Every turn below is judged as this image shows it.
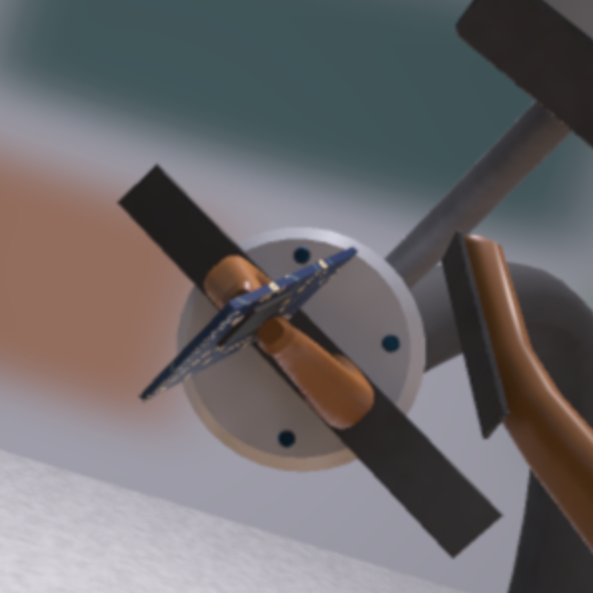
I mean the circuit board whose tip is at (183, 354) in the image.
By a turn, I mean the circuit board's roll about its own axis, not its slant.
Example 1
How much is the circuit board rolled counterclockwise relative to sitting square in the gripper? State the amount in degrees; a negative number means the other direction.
-3
